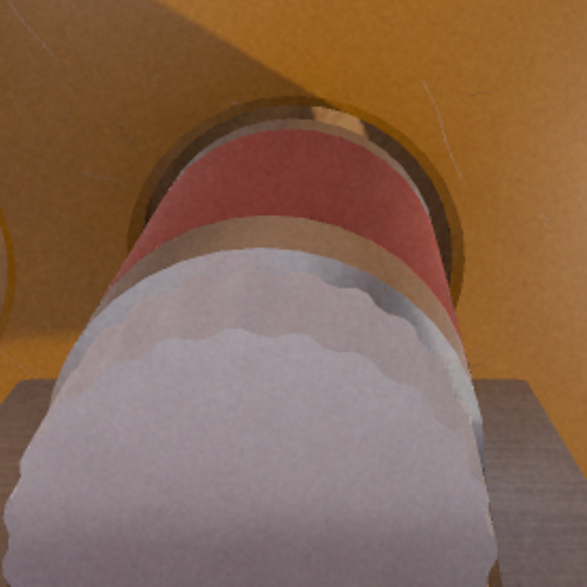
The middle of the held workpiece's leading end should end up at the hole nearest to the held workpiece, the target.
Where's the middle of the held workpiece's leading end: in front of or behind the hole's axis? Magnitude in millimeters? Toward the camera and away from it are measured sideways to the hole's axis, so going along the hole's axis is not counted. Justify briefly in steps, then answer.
Leading end at (295,251), hole at (295,261)
Gap along the axis ≈ 5.3 mm
Pushed straight in, it lands at (296,238)
Its miss has a component of 23.0 px toward the viewer
Scale that way ≈ 6.26 px/mm
Offset = 23.0 / 6.26 = 3.7 mm
Final answer: in front, 3.7 mm

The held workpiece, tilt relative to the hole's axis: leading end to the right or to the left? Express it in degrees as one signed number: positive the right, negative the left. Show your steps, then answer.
Leading end at (295,251)
50 mm back along its center line: (266,443)
If it were straight, that would be at (267,443)
The difference has a component of 1.2 px to the left
At about 10.55 px/mm, that's 1.2 / 10.55 = 0.1 mm
Its rear end leans asin(0.1 / 50) = 0° that way
Final answer: 0

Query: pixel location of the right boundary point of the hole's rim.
(451,282)

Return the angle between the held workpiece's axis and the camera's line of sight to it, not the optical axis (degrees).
21 degrees

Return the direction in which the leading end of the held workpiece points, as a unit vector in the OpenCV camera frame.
[0.00, -0.18, 0.98]
